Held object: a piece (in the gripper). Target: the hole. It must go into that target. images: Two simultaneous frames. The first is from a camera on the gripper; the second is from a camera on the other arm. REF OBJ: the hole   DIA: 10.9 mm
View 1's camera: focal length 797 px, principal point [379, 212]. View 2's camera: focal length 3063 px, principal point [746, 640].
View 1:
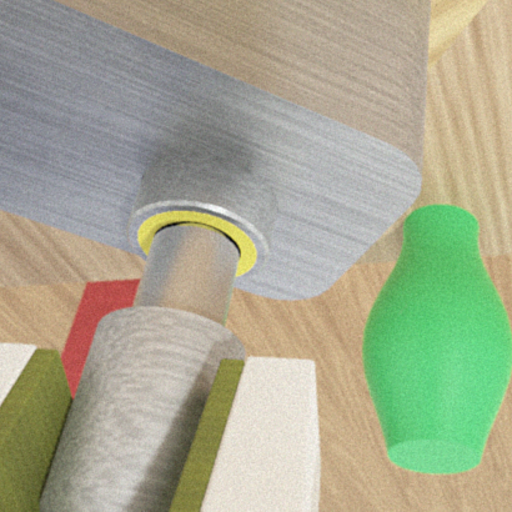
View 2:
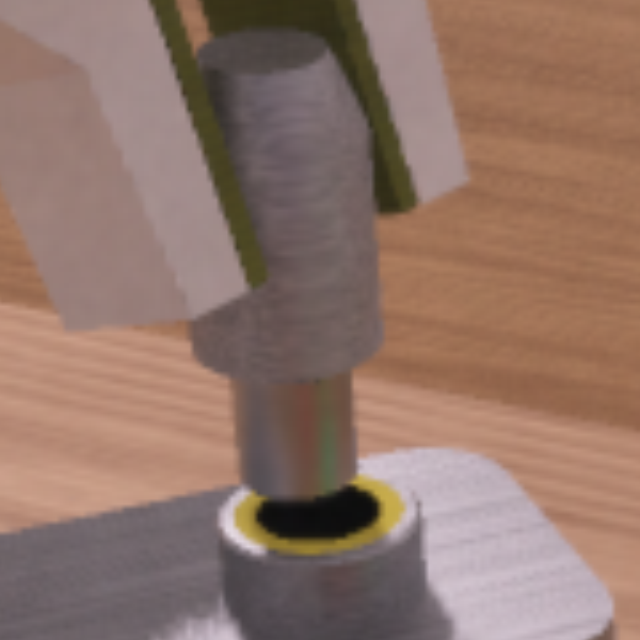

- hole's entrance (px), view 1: [197, 247]
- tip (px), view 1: [198, 241]
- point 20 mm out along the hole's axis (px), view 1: [159, 396]
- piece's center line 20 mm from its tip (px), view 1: [158, 395]
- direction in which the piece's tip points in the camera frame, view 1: [0.07, -0.79, 0.61]
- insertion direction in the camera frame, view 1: [0.07, -0.79, 0.61]
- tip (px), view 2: [300, 487]
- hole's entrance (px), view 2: [319, 512]
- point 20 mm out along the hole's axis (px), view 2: [301, 301]
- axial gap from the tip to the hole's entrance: 1.1 mm
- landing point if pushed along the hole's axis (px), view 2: [301, 498]
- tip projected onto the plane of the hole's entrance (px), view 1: [200, 233]
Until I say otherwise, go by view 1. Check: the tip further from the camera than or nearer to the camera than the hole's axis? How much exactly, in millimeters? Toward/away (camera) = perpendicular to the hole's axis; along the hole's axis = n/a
nearer, 3.1 mm
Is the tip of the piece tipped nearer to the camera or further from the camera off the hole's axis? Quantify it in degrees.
0°
